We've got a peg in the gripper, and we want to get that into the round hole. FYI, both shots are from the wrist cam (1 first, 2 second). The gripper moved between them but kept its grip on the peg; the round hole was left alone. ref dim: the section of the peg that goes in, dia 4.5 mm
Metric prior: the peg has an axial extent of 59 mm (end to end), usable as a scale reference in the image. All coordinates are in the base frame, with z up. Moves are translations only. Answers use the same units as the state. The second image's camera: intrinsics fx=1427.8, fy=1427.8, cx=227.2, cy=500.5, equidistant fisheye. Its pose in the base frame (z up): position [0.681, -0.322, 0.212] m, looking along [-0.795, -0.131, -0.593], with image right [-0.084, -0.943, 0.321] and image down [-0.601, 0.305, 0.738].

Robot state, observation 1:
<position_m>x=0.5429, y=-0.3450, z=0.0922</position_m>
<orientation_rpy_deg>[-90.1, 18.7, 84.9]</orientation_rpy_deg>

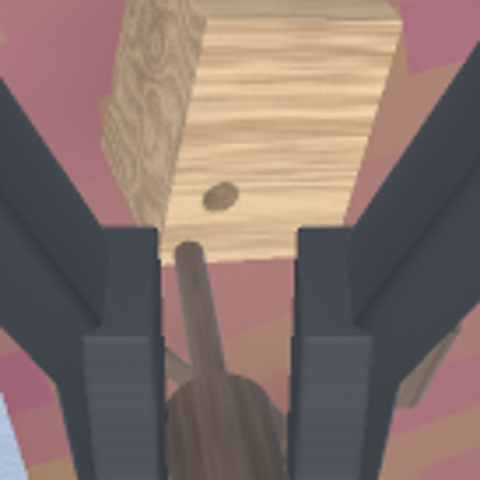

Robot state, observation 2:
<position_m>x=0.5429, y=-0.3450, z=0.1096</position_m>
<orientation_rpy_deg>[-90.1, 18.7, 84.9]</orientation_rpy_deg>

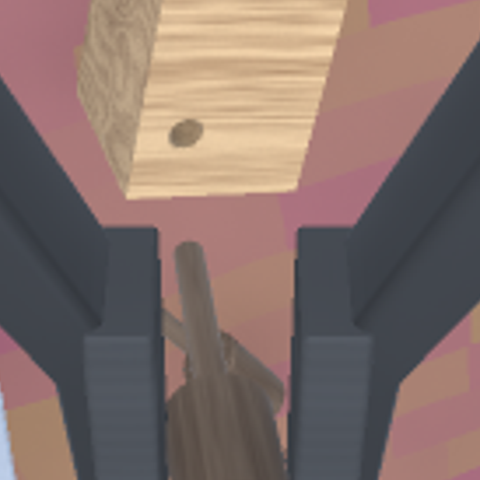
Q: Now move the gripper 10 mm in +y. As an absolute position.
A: x=0.5429, y=-0.3350, z=0.1096
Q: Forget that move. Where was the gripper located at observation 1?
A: x=0.5429, y=-0.3450, z=0.0922
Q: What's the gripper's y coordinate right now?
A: -0.3450
